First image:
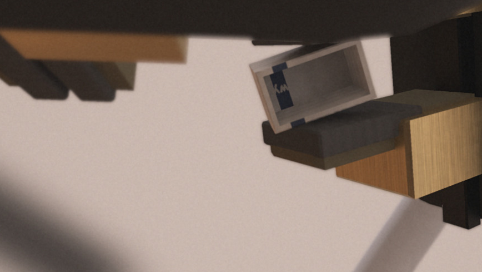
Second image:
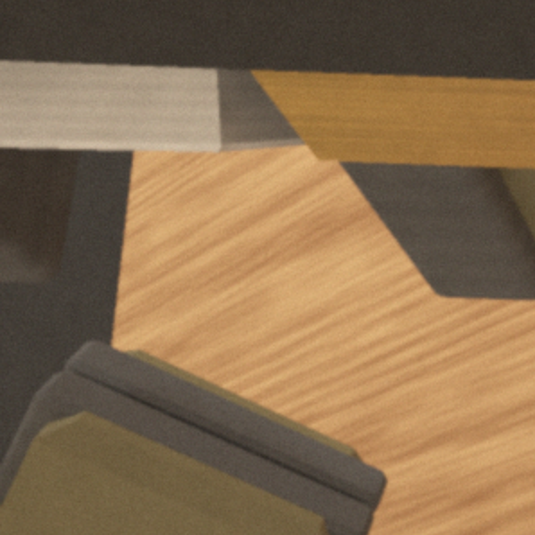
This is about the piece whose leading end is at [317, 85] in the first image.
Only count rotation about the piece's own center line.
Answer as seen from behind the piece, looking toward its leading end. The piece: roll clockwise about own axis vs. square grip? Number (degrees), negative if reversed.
12
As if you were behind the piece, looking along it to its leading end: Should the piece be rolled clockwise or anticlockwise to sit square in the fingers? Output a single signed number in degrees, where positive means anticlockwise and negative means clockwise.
12
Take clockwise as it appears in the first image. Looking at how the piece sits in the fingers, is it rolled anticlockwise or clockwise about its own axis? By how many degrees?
Anticlockwise, 12°
